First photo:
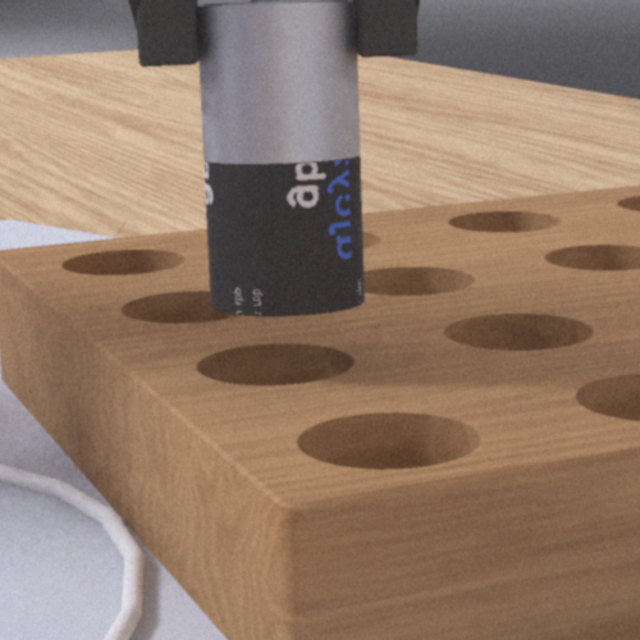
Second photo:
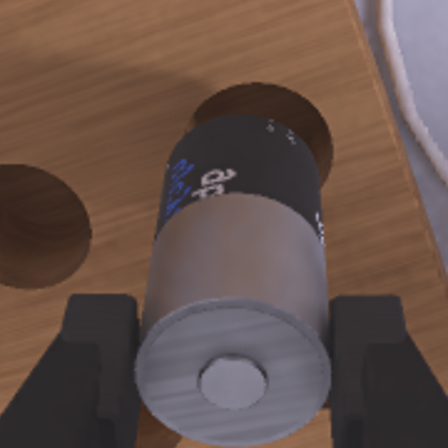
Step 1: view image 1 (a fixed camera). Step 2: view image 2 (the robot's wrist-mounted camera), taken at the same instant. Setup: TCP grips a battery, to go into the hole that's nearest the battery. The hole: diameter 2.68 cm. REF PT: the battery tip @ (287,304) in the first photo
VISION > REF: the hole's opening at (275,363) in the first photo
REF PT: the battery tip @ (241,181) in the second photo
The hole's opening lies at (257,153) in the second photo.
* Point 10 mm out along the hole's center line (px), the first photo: (273,306)
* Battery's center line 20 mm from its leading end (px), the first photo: (283,186)
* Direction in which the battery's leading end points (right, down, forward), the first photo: [0.03, 0.98, 0.20]
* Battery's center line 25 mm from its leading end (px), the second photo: (237,268)
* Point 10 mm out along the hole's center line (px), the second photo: (256,178)
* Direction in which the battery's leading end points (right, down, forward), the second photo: [0.01, -0.44, 0.90]
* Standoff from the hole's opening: 10 mm
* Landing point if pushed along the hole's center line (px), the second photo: (243,156)
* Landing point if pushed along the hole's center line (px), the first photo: (289,362)
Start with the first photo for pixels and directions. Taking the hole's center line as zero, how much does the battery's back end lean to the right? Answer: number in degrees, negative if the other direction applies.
-0.3
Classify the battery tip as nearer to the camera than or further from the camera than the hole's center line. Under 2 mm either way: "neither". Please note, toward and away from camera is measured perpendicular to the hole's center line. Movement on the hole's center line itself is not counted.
neither
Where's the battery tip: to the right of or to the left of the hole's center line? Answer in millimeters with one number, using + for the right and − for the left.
+2
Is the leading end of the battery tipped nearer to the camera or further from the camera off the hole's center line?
Nearer
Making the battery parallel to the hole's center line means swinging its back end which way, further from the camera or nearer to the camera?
Nearer
